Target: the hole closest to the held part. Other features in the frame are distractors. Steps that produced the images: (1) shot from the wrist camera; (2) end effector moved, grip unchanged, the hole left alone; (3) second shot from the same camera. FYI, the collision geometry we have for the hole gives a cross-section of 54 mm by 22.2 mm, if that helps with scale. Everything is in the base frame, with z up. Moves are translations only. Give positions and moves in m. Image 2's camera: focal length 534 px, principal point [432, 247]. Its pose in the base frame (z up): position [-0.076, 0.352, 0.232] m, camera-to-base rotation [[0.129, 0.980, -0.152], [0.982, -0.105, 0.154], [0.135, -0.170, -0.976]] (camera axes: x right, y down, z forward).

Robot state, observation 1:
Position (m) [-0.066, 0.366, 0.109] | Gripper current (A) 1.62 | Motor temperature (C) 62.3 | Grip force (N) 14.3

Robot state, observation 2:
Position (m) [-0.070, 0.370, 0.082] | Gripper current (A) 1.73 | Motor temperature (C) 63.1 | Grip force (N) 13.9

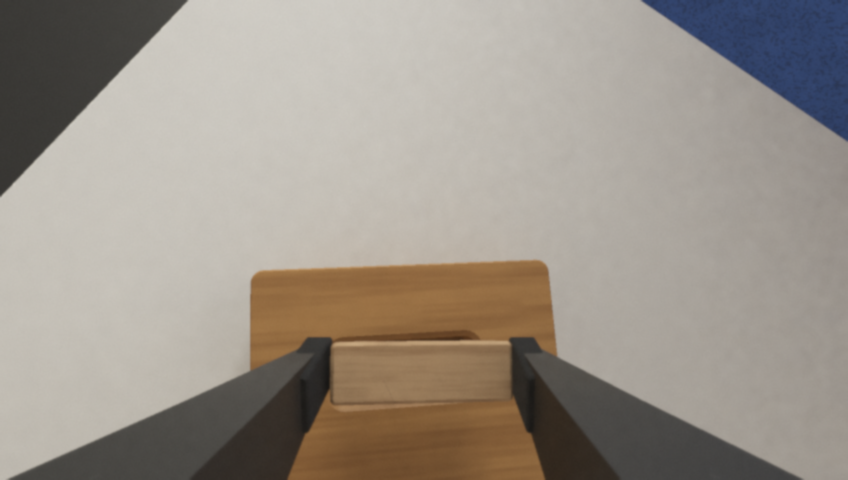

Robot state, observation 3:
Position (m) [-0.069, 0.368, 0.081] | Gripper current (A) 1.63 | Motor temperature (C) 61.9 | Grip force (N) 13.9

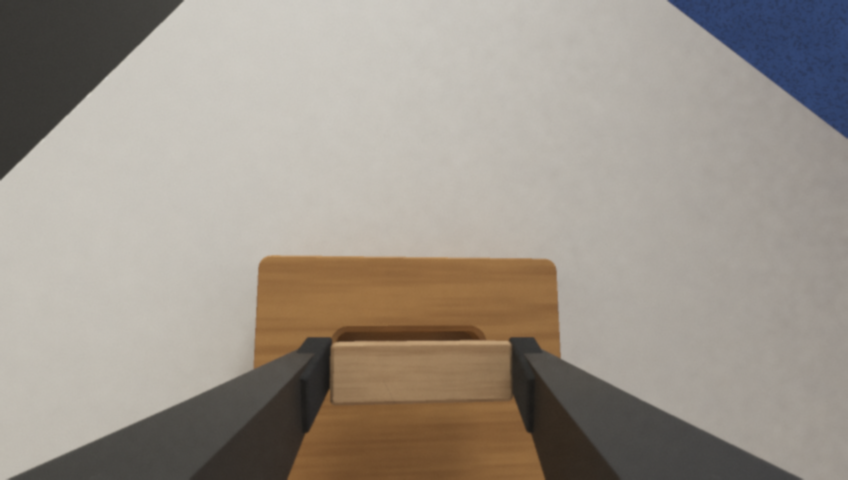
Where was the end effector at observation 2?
[-0.070, 0.370, 0.082]
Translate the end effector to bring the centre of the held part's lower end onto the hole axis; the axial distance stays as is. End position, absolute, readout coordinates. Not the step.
[-0.069, 0.370, 0.081]
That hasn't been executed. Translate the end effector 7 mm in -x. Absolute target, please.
[-0.076, 0.368, 0.081]
